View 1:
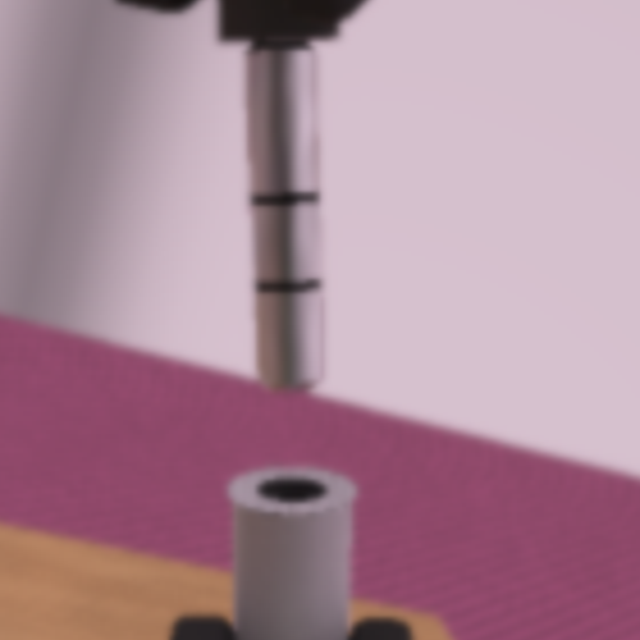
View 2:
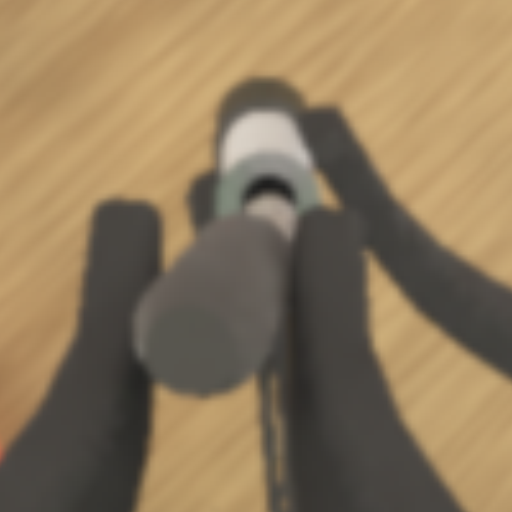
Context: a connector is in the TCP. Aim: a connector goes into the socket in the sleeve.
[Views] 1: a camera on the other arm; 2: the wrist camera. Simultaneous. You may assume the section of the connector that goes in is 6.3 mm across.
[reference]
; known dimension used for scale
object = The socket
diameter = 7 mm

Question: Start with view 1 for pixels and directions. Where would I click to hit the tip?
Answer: [291, 387]
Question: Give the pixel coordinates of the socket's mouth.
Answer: [292, 490]
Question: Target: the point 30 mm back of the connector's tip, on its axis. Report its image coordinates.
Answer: [279, 40]
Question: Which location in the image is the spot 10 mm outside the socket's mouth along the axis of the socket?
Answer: [293, 389]
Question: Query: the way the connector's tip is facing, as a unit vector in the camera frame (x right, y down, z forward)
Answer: [0.03, 0.94, 0.34]
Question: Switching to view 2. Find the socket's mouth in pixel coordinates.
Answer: [269, 202]
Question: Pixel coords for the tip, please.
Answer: [270, 223]
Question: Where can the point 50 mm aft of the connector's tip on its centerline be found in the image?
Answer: [217, 307]
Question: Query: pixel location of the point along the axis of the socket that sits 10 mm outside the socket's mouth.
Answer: [270, 221]
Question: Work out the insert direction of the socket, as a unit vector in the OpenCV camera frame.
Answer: [-0.03, -0.23, 0.97]
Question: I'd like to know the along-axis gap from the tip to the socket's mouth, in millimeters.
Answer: 10 mm
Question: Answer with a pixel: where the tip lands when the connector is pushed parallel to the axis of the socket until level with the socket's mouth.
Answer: [269, 204]
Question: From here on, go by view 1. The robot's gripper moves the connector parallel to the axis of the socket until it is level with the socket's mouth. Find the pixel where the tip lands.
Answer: [291, 491]
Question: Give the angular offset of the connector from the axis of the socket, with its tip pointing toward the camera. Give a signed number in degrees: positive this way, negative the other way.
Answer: +7
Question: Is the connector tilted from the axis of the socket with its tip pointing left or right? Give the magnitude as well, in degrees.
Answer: Right, 2°
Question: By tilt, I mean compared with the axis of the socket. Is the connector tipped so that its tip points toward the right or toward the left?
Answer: Its tip points toward the right.
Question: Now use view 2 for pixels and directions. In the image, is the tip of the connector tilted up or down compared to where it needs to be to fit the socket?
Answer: down
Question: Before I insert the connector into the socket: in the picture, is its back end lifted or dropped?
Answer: Lifted
